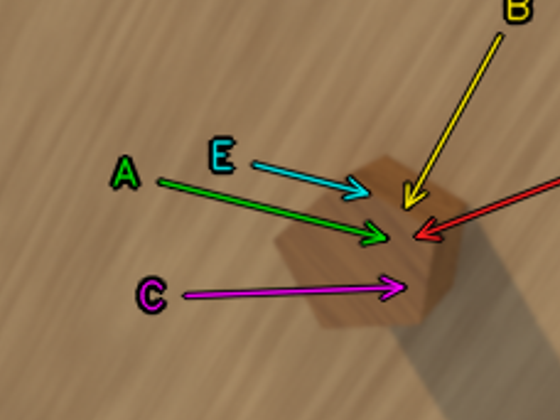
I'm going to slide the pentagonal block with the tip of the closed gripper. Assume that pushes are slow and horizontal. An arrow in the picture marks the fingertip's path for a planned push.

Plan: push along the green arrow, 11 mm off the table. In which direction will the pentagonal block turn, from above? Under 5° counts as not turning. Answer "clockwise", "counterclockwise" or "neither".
neither
